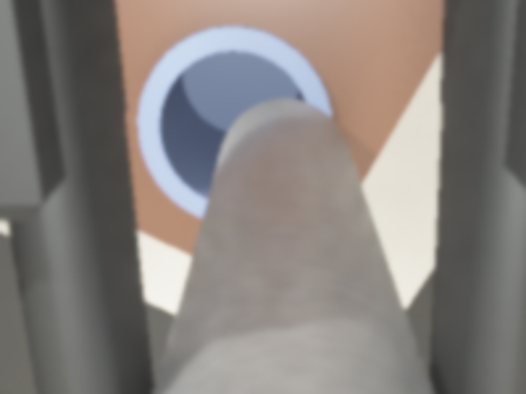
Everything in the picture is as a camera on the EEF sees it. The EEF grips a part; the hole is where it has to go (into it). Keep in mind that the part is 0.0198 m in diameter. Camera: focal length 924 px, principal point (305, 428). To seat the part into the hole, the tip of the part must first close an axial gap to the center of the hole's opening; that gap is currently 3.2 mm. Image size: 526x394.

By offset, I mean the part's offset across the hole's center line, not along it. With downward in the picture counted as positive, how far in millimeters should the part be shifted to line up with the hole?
-4.6 mm

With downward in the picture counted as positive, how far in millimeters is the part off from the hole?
+4.6 mm

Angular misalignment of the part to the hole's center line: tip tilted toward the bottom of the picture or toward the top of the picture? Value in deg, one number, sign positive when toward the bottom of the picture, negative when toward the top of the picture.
4

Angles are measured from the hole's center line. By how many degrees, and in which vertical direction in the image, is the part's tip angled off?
4° down
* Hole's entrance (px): (235, 131)
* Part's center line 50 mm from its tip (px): (288, 271)
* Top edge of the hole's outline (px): (232, 50)
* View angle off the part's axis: 12°
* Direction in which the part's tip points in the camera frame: [-0.03, -0.46, 0.89]
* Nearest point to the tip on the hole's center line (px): (235, 136)
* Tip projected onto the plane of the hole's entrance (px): (285, 161)
